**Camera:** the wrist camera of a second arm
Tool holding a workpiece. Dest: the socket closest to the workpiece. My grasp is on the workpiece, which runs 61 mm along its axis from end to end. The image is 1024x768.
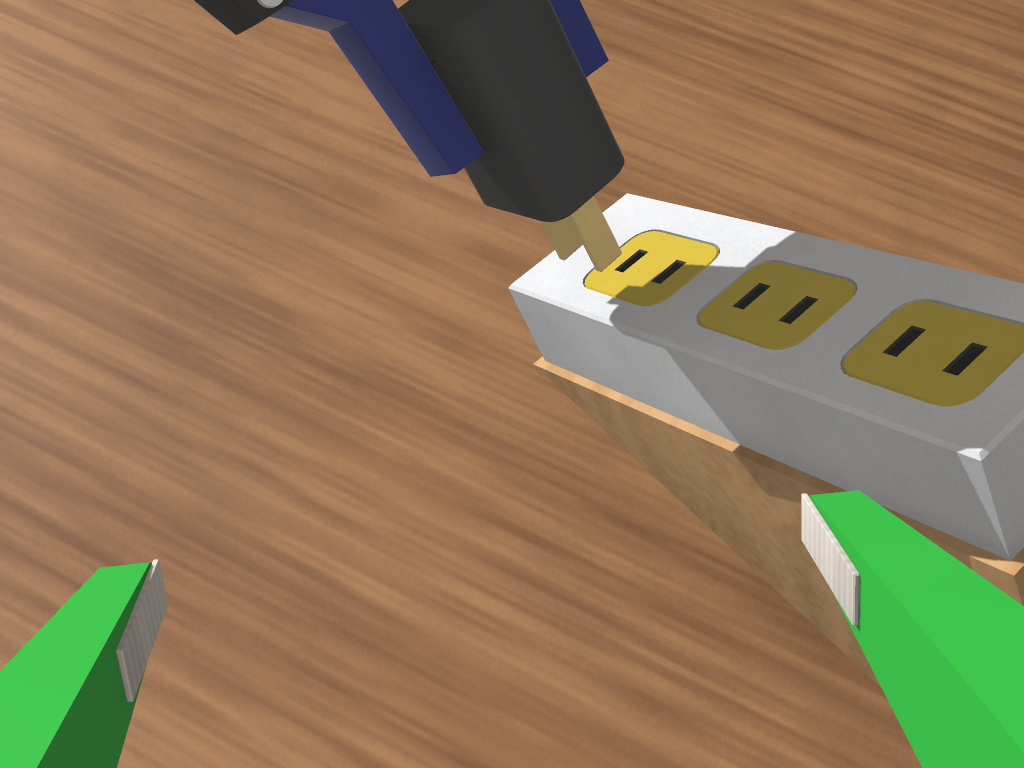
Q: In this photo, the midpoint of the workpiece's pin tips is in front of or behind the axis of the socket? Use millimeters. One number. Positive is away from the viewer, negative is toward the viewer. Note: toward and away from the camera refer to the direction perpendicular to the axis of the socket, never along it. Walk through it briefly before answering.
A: Tip at (591, 257), socket at (649, 266)
Gap along the axis ≈ 11.2 mm
Pushed straight in, it lands at (610, 300)
Its miss has a component of 15.3 px toward the viewer
Scale that way ≈ 2.31 px/mm
Offset = 15.3 / 2.31 = 6.6 mm
Final answer: -6.6
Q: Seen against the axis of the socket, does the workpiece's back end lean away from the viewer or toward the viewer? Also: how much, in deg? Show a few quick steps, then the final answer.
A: Tip at (591, 257)
50 mm back along its center line: (484, 48)
If it were straight, that would be at (492, 41)
The difference has a component of 2.6 px toward the viewer
At about 1.68 px/mm, that's 2.6 / 1.68 = 1.5 mm
Its back end leans asin(1.5 / 50) = 2° that way, so its tip points away from the viewer
Final answer: Toward, 2°
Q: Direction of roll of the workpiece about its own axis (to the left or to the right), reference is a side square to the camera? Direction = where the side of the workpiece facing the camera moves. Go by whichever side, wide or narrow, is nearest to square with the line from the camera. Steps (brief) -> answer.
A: Across its tip, its midline runs from (580, 266) to (601, 248)
Square to the camera, that would run from (577, 264) to (604, 250)
So it's rolled about 27° to the right
Final answer: Right
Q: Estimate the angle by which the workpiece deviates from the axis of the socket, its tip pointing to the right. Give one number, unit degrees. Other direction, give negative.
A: 2
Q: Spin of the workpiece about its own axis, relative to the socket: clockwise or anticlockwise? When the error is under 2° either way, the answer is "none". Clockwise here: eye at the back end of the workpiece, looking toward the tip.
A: none
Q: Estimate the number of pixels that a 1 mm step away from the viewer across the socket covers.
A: 2.3
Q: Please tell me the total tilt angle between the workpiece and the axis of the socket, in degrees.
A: 3°
